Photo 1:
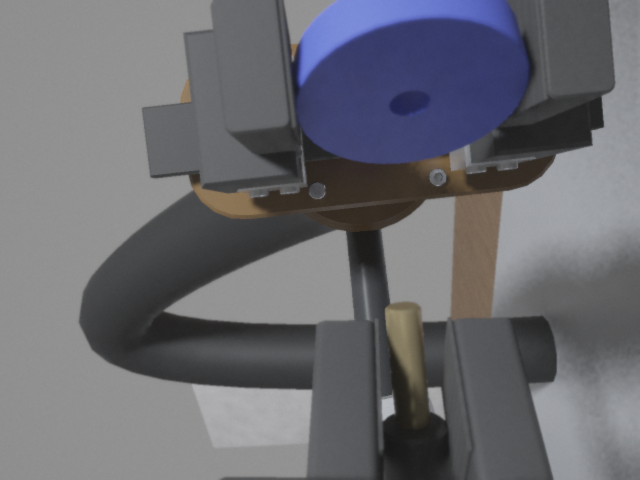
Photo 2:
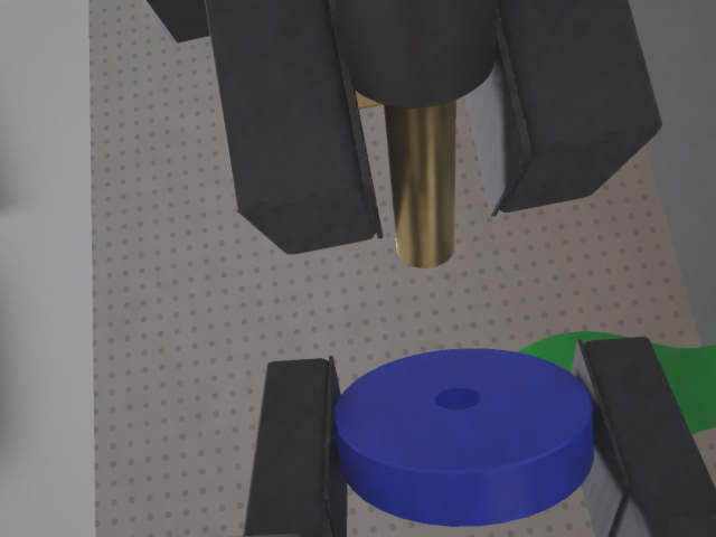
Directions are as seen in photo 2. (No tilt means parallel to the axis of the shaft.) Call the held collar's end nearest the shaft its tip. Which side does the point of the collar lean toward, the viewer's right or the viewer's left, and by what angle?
The viewer's left, 5°
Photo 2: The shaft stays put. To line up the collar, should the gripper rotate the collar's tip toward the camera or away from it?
Rotate the tip 32° toward the camera.
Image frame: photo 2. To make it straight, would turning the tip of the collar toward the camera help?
Yes
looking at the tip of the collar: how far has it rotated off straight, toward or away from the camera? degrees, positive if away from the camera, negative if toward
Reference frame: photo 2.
+32°
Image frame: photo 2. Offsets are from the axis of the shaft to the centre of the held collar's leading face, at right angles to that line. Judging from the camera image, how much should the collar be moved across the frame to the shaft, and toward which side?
3.9 mm toward the left
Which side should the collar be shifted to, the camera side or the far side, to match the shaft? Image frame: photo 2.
The camera side, 1.5 mm.
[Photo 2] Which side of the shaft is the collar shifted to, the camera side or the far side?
The far side, 1.5 mm.
